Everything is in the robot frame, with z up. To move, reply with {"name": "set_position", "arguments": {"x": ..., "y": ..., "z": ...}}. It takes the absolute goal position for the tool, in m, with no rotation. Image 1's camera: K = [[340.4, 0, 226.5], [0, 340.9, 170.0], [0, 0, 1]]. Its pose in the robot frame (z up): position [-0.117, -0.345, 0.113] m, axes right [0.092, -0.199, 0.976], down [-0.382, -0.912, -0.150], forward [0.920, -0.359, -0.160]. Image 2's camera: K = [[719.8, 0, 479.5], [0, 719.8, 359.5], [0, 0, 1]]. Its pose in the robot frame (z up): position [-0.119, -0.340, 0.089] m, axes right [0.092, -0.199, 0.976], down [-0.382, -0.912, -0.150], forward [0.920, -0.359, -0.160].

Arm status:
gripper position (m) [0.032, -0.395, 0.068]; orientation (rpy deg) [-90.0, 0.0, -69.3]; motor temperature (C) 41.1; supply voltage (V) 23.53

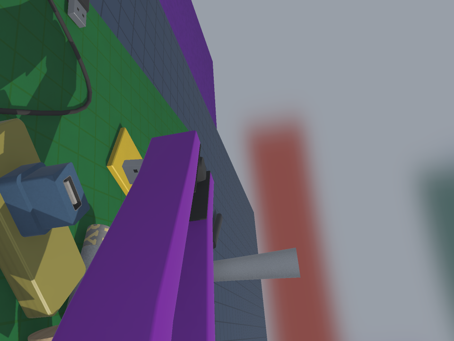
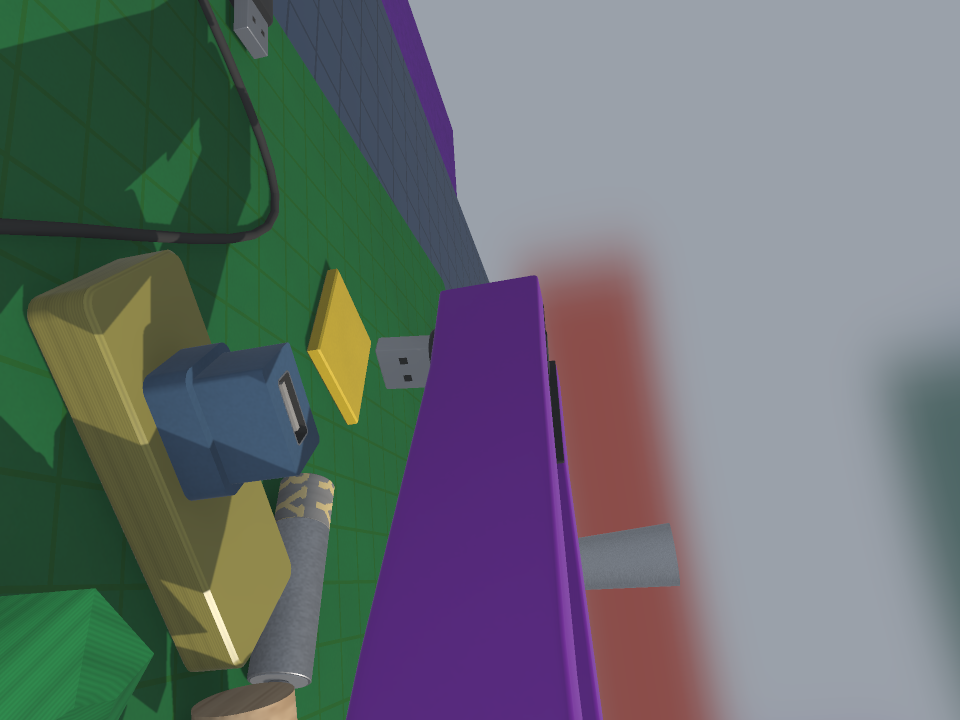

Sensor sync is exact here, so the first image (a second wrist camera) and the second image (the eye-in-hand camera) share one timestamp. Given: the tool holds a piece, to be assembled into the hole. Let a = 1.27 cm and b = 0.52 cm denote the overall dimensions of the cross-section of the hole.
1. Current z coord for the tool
0.068

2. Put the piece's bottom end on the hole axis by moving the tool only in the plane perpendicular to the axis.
{"name": "set_position", "arguments": {"x": 0.000, "y": -0.389, "z": 0.068}}

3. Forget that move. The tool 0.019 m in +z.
{"name": "set_position", "arguments": {"x": 0.032, "y": -0.395, "z": 0.087}}

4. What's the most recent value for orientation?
[-90.0, 0.0, -69.3]
